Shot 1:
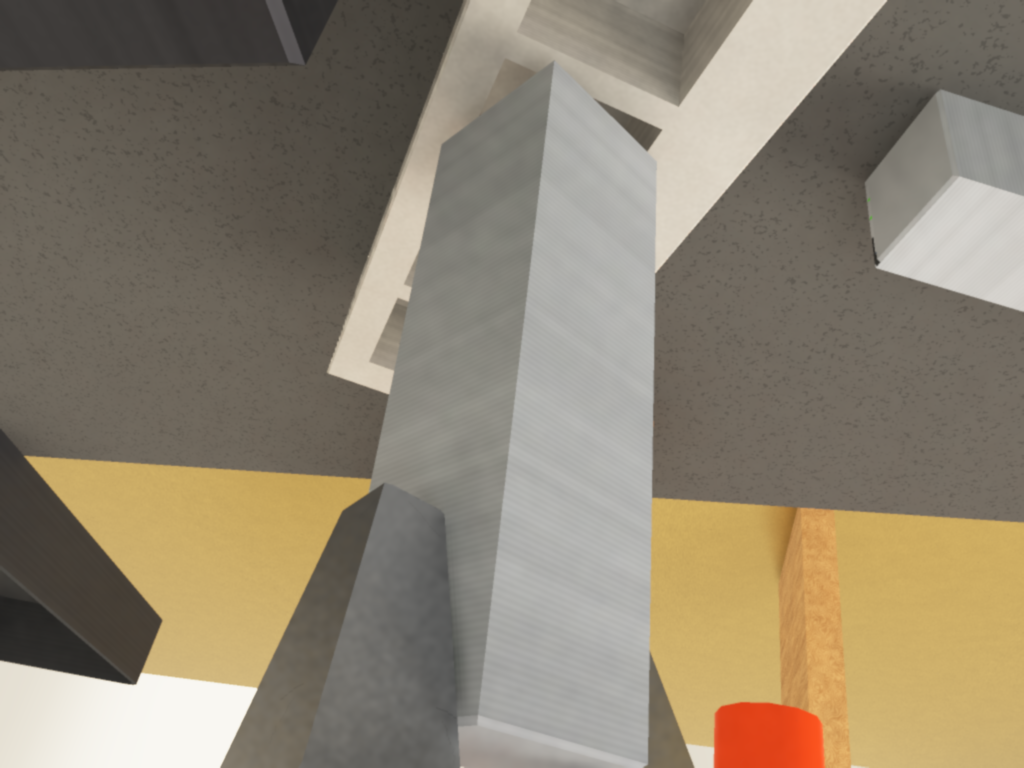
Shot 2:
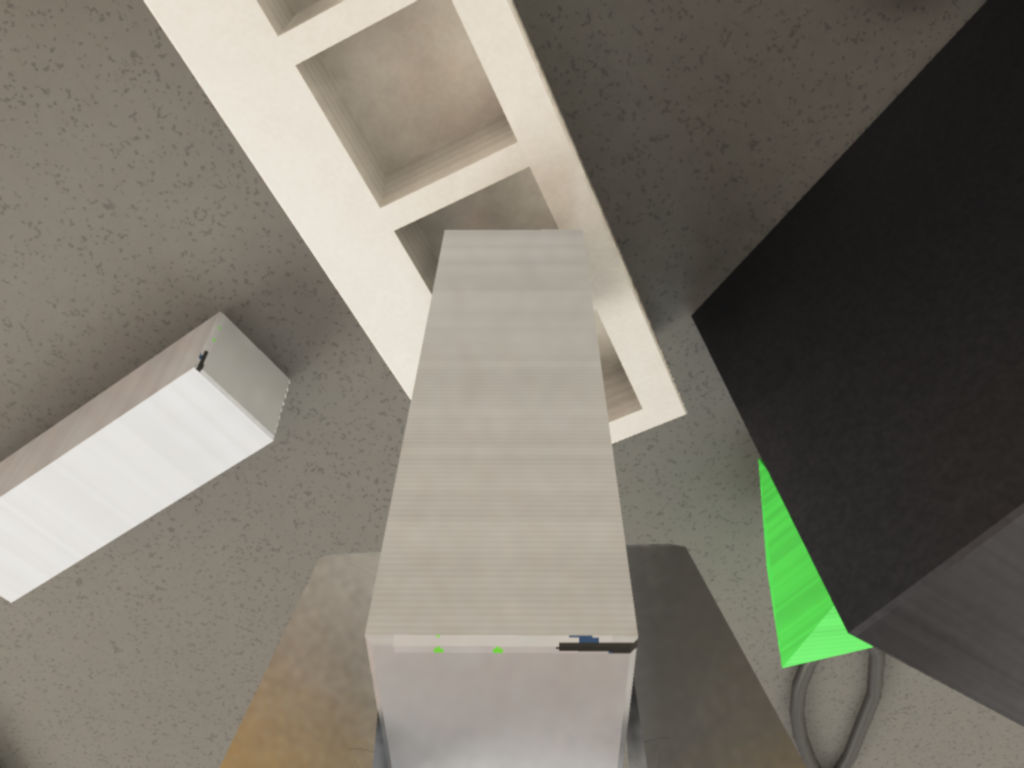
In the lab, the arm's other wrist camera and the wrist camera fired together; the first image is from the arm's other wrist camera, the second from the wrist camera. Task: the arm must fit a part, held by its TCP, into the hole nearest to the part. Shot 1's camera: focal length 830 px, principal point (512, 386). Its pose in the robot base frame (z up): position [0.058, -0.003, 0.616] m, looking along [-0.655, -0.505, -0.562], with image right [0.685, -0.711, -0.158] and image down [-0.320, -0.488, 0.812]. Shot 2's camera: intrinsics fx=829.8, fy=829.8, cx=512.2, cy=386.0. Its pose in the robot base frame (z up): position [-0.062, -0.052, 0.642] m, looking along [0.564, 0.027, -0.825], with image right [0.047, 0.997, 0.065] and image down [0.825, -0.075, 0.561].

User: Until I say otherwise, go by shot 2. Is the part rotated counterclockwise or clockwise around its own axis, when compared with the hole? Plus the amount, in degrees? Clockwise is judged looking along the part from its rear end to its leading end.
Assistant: clockwise, 24°
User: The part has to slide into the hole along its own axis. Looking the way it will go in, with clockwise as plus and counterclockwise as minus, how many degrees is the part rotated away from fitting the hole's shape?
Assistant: +24°
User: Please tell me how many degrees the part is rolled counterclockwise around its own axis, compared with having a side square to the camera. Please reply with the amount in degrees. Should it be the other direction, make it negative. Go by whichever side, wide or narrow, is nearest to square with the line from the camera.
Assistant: 2
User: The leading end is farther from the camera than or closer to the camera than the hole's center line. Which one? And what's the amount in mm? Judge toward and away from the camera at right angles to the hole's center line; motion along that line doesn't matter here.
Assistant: farther, 3.4 mm
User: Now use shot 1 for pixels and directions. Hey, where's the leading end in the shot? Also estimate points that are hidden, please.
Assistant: (548, 149)
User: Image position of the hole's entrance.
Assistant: (550, 156)
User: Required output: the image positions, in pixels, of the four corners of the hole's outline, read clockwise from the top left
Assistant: (505, 58), (662, 129), (587, 236), (450, 180)
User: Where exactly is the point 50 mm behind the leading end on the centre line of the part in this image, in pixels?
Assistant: (510, 490)
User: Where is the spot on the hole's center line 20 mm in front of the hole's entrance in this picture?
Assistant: (529, 259)
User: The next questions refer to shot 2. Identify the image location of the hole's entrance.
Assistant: (493, 261)
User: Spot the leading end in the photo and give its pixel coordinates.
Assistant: (514, 289)
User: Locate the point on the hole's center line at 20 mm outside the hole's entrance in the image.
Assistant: (499, 324)
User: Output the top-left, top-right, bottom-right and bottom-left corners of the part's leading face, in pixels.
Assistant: (449, 232), (578, 231), (574, 342), (455, 342)
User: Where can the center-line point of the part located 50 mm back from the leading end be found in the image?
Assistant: (508, 511)
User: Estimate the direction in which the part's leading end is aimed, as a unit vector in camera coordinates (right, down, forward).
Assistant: [0.01, -0.57, 0.82]
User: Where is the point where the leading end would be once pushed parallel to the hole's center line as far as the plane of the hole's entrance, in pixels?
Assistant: (512, 278)
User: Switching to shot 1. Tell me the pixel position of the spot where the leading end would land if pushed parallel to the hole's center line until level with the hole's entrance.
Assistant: (552, 131)
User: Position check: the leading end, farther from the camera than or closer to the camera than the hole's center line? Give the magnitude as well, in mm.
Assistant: closer, 4.3 mm
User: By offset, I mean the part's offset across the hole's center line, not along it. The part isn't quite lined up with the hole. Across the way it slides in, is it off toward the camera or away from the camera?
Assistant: toward
